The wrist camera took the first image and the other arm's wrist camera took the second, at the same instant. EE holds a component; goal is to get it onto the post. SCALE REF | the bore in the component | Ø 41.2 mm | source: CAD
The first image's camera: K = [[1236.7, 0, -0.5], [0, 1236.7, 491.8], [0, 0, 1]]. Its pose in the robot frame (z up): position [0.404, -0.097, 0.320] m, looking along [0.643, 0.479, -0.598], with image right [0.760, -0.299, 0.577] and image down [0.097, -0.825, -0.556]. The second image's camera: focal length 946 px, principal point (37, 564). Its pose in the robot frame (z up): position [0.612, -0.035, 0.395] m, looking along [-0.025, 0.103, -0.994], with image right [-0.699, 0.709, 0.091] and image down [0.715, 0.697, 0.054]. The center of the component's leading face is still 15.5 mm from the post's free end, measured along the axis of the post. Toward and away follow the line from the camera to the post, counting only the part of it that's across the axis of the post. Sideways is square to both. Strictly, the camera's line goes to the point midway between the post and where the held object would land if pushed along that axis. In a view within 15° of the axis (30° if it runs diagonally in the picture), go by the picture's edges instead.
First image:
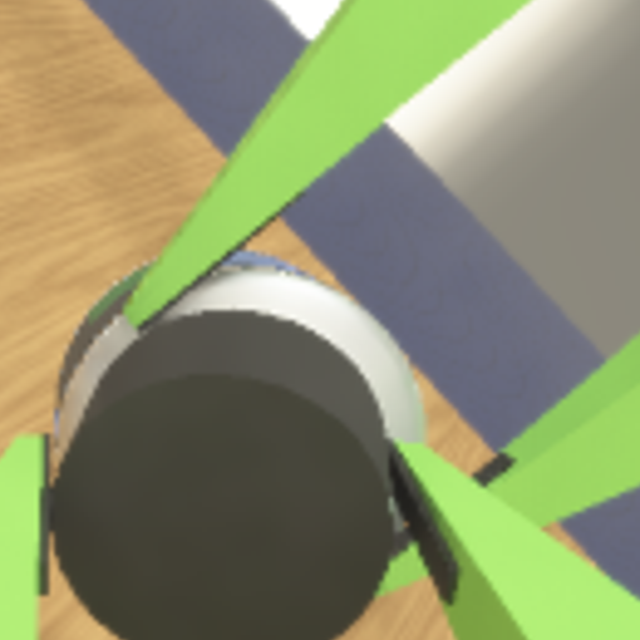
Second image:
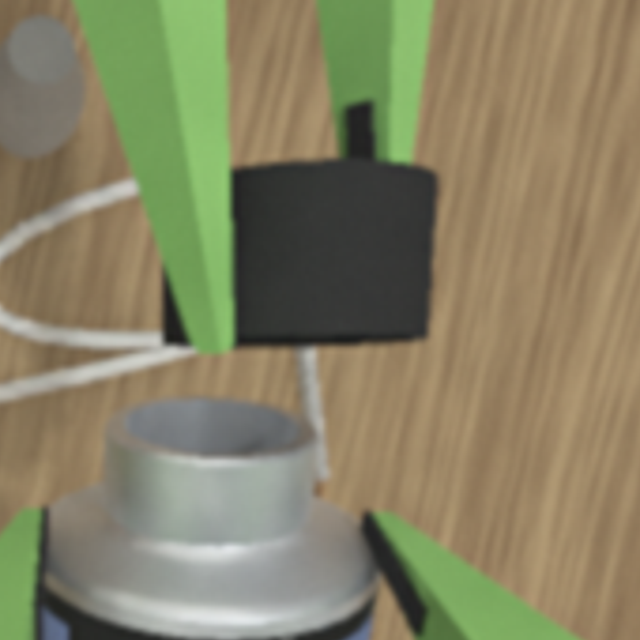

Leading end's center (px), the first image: (230, 451)
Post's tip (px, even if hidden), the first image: (258, 490)
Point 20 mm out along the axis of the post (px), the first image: (279, 527)
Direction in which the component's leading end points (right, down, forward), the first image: [0.24, -0.45, 0.86]
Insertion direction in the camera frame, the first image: [0.05, -0.28, 0.96]
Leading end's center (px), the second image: (290, 342)
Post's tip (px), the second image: (210, 424)
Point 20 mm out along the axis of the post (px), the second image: (219, 314)
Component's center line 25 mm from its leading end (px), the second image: (295, 192)
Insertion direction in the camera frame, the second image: [0.01, 0.90, 0.44]
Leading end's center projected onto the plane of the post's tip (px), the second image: (281, 427)
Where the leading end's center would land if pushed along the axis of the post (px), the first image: (217, 428)
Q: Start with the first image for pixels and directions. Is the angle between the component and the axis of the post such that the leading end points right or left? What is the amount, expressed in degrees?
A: Right, 15.3 degrees
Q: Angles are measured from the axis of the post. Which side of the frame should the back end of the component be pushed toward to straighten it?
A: Right
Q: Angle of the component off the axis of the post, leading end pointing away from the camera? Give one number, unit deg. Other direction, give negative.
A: -4.1
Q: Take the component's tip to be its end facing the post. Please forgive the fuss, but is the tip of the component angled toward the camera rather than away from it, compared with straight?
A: Yes
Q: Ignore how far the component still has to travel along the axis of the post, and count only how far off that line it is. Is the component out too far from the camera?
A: No
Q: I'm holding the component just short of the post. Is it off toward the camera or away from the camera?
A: It's off toward the camera.
